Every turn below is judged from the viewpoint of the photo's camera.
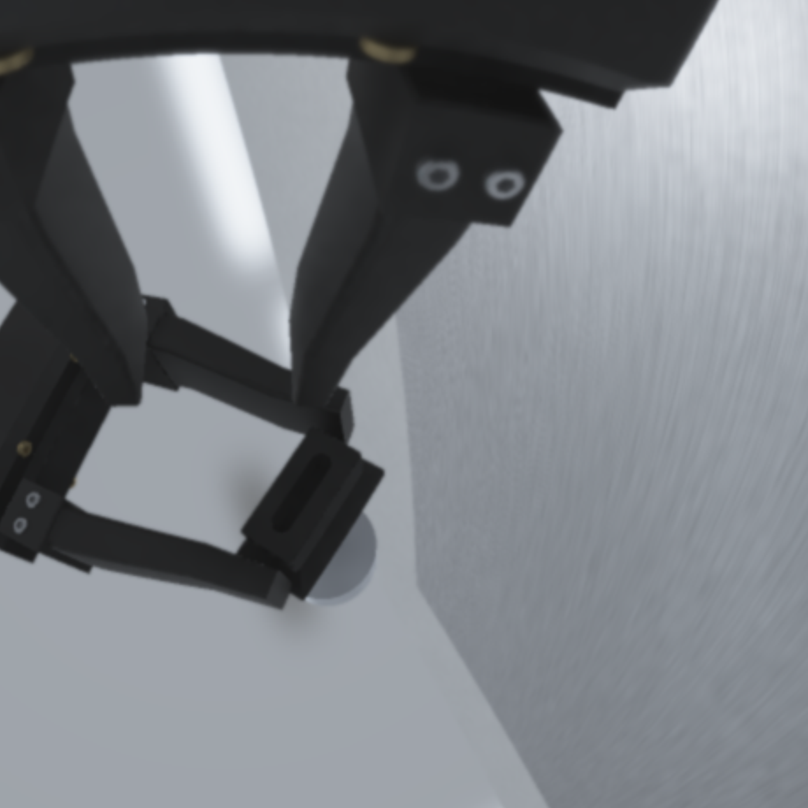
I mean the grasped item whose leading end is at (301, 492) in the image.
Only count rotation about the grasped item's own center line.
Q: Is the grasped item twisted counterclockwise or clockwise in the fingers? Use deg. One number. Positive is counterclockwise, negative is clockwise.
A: -12
